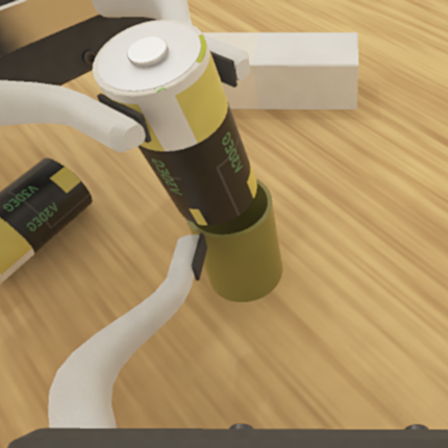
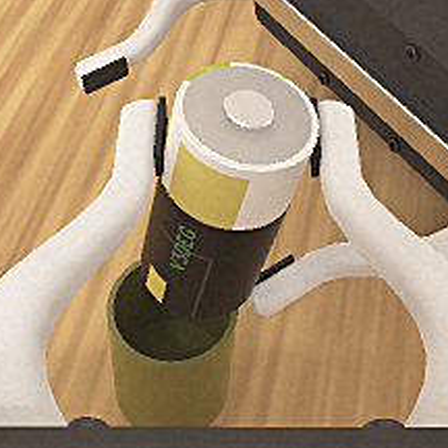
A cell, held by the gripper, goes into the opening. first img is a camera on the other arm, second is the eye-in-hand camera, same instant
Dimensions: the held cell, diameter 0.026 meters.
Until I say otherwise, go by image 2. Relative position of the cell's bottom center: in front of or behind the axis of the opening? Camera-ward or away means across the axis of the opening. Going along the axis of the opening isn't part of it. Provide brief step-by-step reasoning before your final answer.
Image 2: bottom at (199, 265), opening at (173, 306)
Image 1: bottom at (216, 191), opening at (228, 204)
Let g be the gap along the axis, d the offset away from image 2's camera, and s the offset to the right in image 2
s ≈ 5.6 mm
In image 2 it looks 8.6 mm out along the axis: 0.5 g + 0.86 d - 0.03 s = 8.6
In image 1 it looks 4.7 mm out along the axis: 0.7 g - 0.56 d - 0.44 s = 4.7
Solving: g = 12.6 mm, d = 2.9 mm
Answer: Behind
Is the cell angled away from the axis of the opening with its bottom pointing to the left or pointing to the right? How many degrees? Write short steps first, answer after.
Bottom at (199, 265)
50 mm back along its center line: (248, 112)
If it were straight, that would be at (207, 108)
The difference has a component of 41.3 px to the right
At about 5.71 px/mm, that's 41.3 / 5.71 = 7.2 mm
Its back end leans asin(7.2 / 50) = 8° that way, so its bottom points to the left
Answer: 8 deg left
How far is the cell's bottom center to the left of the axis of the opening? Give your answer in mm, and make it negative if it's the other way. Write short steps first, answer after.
Bottom at (199, 265), opening at (173, 306)
Gap along the axis ≈ 12.5 mm
Pushed straight in, it lands at (197, 295)
Its miss has a component of 24.3 px to the right
Scale that way ≈ 4.35 px/mm
Offset = 24.3 / 4.35 = 5.6 mm
Answer: -5.6
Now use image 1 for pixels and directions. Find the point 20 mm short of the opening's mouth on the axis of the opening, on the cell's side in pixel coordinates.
(216, 159)
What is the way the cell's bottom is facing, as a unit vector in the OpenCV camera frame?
[0.09, 0.50, 0.86]
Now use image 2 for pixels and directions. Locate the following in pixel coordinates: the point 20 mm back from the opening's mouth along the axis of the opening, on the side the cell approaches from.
(173, 257)
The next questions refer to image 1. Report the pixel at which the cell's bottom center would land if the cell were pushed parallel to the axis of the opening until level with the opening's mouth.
(223, 217)
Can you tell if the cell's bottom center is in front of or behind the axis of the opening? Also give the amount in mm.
5.7 mm in front
